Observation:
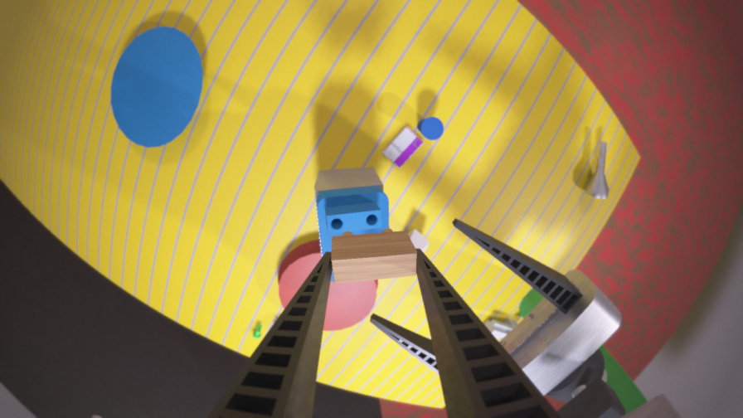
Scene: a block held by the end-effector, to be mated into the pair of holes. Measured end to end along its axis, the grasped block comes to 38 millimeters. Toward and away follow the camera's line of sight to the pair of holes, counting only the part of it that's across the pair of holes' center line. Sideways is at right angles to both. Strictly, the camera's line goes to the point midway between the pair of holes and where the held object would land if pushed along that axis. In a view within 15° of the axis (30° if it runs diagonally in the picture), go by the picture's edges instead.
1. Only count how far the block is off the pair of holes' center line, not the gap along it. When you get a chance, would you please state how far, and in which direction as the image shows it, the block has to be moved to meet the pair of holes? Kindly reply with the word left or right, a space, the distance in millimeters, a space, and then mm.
left 4.1 mm

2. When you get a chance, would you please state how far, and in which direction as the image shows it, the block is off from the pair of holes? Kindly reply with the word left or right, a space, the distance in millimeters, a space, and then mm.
right 4.1 mm

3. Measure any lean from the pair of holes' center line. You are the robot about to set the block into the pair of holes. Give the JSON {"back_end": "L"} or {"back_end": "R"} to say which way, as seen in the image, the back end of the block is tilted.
{"back_end": "L"}

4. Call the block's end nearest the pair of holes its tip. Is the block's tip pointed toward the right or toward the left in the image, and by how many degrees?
Toward the right, 6°

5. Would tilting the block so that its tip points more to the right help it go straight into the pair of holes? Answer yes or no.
no
